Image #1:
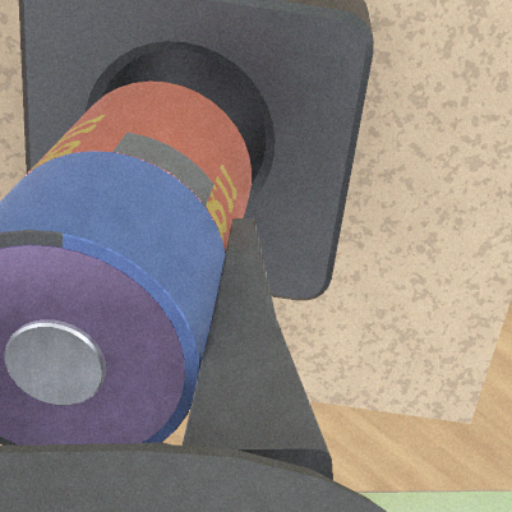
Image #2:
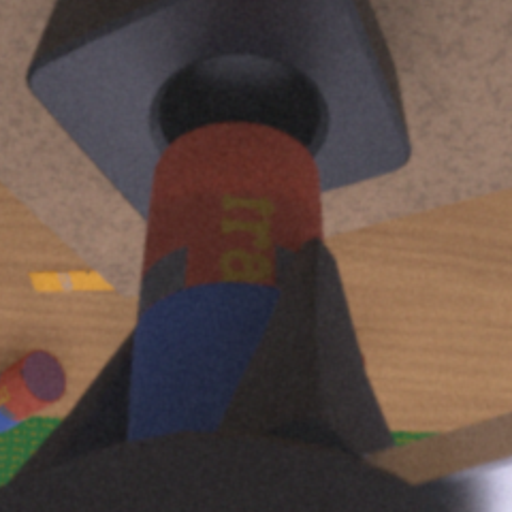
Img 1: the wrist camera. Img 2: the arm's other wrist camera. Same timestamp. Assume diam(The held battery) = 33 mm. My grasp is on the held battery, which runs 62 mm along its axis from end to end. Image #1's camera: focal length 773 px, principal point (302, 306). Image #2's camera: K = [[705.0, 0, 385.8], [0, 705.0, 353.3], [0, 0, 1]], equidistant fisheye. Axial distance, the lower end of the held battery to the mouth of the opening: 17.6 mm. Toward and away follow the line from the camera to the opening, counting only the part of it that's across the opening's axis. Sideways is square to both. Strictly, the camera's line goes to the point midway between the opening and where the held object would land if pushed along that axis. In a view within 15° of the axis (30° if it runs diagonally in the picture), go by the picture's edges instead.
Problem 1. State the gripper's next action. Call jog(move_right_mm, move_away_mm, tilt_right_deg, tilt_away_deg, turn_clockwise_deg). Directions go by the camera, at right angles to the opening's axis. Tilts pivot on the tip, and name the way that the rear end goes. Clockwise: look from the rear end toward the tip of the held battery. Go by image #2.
jog(0.0, 0.0, 0, 0, 0)
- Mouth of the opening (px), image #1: (179, 139)
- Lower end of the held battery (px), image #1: (162, 171)
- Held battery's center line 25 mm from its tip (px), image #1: (130, 228)
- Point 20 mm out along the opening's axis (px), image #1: (160, 175)
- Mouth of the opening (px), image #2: (238, 125)
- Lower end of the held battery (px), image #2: (236, 183)
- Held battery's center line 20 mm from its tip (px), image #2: (234, 264)
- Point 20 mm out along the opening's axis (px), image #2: (235, 193)
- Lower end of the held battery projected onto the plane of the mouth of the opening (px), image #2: (238, 125)
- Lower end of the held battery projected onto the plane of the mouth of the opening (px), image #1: (179, 140)
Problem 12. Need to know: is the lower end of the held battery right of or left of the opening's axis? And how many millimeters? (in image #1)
0.0 mm
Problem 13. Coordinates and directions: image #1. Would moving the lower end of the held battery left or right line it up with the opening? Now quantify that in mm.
0.0 mm
